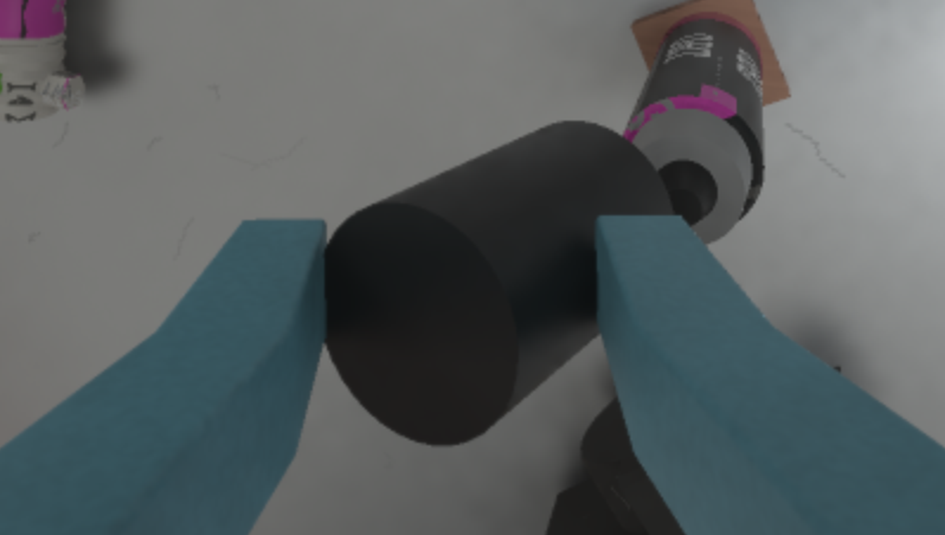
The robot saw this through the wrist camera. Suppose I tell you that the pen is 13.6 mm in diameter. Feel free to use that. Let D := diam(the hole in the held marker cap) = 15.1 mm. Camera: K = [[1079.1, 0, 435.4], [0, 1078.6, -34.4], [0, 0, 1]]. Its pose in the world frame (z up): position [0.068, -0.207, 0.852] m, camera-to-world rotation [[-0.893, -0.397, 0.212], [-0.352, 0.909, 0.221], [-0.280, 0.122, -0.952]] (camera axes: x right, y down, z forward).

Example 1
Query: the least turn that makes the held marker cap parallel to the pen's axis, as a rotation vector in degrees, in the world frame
[6, -17, 0]

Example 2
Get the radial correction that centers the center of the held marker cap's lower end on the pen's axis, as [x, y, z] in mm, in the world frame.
[-8.4, -3.2, 0.0]

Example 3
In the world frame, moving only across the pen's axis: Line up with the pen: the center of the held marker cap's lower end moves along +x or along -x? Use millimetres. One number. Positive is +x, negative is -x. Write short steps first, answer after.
Move right ≈ 8.7 mm, along [-0.99, -0.12, 0.00]
Move farther from the camera ≈ -2.2 mm, along [-0.12, 0.99, 0.00]
x: 8.7 × -0.99 + -2.2 × -0.12 = -8.3 mm
Answer: -8.3

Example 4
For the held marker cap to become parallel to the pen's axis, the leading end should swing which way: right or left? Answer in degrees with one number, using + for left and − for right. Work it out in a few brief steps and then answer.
Leading end at (585, 213)
20 mm back along its center line: (479, 280)
If it were straight, that would be at (549, 297)
The difference has a component of 73.0 px left
At about 12.26 px/mm, that's 73.0 / 12.26 = 6.0 mm
Its back end leans asin(6.0 / 20) = 17° that way, so its leading end points right
Answer: 17

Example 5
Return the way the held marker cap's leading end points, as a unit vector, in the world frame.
[-0.29, -0.10, -0.95]

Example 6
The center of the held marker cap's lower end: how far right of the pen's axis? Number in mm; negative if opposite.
-8.7

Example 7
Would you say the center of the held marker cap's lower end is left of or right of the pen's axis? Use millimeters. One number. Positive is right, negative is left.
-8.7

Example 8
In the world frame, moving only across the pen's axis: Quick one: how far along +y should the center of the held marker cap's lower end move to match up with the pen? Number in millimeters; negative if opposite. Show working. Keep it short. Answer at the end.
Move right ≈ 8.7 mm, along [-0.99, -0.12, 0.00]
Move farther from the camera ≈ -2.2 mm, along [-0.12, 0.99, 0.00]
y: 8.7 × -0.12 + -2.2 × 0.99 = -3.2 mm
Answer: -3.2
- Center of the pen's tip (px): (681, 208)
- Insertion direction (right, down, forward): [0.28, -0.12, 0.95]
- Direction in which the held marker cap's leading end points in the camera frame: [0.56, -0.09, 0.82]
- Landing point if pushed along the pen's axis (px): (591, 199)
